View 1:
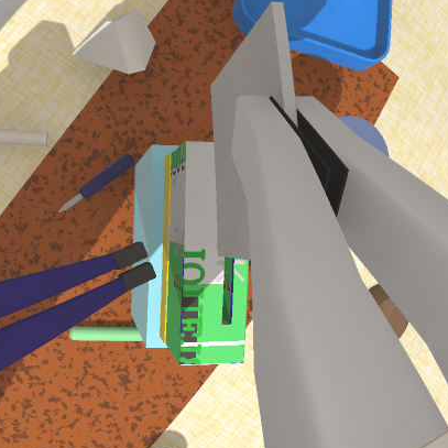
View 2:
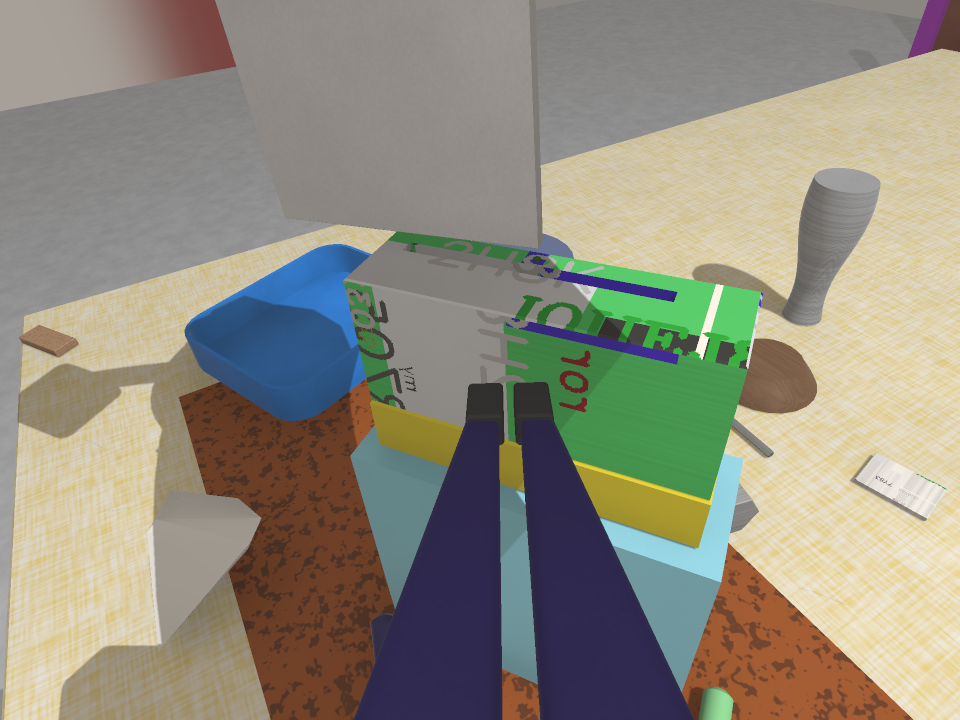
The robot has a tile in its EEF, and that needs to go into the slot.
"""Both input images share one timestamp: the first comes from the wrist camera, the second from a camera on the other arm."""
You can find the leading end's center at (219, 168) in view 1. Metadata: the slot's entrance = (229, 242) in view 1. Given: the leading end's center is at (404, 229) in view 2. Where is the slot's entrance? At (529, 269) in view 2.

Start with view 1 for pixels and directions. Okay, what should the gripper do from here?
Turn the tile 2.3° clockwise, as seen from its back end. Shift the tile 6.6 mm right and 30.0 mm down in the image. Then guide it straight in.
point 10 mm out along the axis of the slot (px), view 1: (236, 243)
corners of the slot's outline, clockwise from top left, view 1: (225, 158), (235, 158), (231, 324), (221, 324)
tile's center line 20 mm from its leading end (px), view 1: (232, 161)
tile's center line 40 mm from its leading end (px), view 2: (371, 52)
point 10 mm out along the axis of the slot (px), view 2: (529, 233)
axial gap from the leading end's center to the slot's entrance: 9.8 mm
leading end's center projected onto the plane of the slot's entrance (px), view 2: (410, 263)
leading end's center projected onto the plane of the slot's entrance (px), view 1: (213, 171)
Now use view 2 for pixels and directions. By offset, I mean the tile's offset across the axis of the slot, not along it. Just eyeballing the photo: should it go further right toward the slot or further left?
It should go further right.
